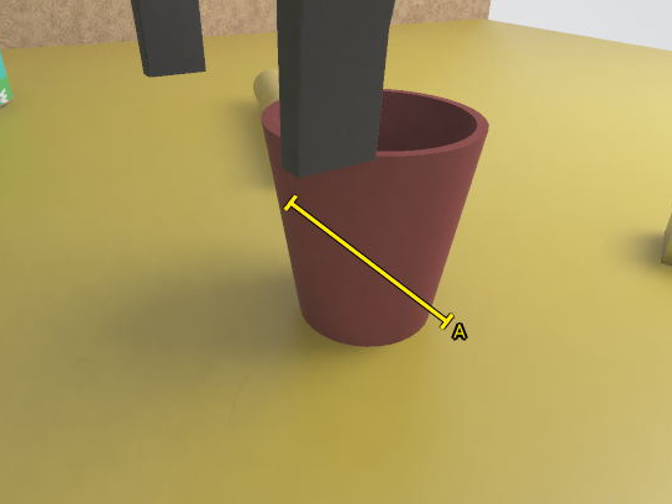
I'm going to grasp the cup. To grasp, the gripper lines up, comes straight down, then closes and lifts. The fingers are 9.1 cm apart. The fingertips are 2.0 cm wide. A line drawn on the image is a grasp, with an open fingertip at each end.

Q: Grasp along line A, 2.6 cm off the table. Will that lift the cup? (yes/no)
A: yes
